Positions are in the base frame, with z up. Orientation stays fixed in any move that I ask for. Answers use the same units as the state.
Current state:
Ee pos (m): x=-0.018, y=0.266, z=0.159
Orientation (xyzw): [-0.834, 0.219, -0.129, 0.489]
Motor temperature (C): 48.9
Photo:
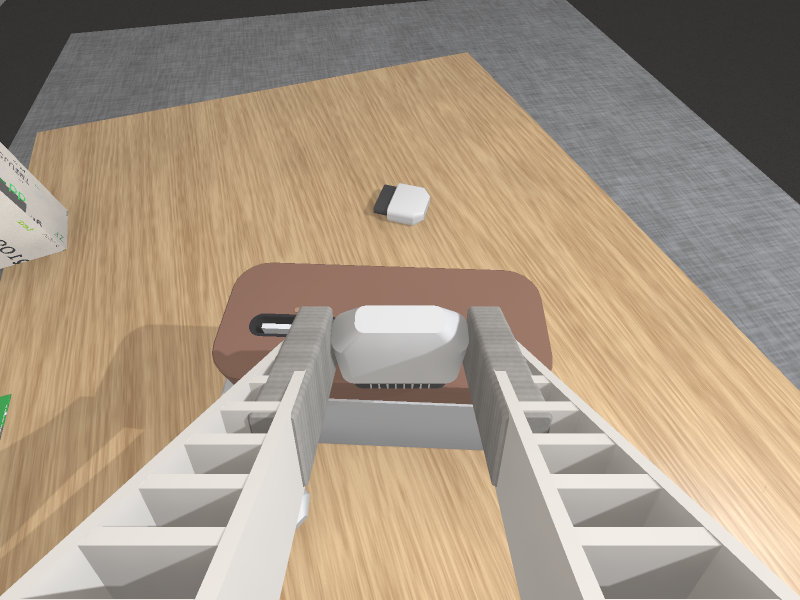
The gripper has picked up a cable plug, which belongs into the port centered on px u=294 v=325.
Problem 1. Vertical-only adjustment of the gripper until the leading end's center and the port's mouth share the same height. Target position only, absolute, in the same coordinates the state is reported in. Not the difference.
x=-0.018, y=0.266, z=0.155
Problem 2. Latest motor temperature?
48.9 C
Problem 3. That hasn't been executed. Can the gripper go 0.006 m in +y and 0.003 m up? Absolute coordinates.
x=-0.018, y=0.272, z=0.162
